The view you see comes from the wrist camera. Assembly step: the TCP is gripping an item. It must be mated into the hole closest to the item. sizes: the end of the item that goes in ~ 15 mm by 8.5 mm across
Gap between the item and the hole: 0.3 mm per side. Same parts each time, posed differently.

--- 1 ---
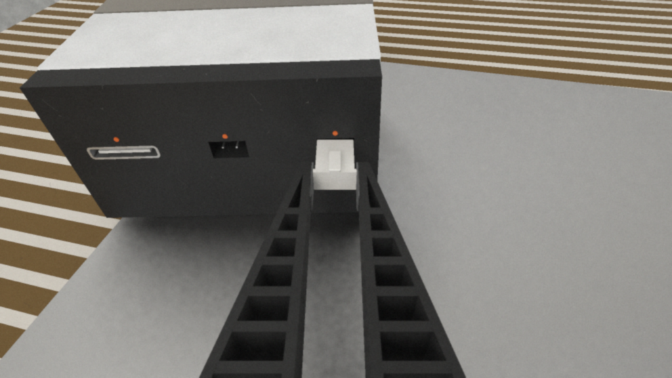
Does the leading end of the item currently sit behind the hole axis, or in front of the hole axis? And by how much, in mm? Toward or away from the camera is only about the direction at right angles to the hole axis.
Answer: 0.1 mm behind
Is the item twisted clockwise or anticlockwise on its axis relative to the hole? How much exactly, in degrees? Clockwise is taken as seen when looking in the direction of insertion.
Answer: 2° clockwise

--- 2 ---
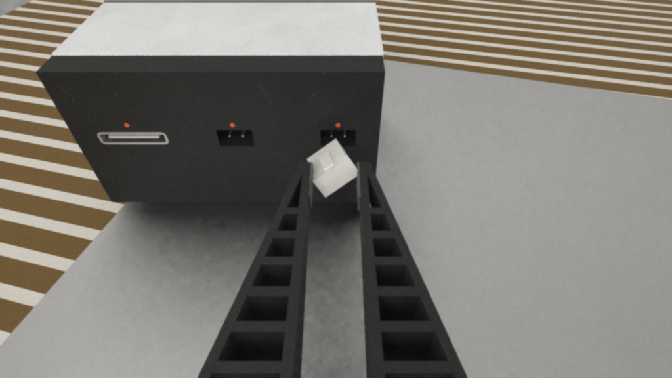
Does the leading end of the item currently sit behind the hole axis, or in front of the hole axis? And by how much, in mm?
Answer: 1.0 mm behind
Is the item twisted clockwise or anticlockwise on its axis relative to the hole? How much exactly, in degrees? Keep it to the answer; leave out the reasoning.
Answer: 31° anticlockwise
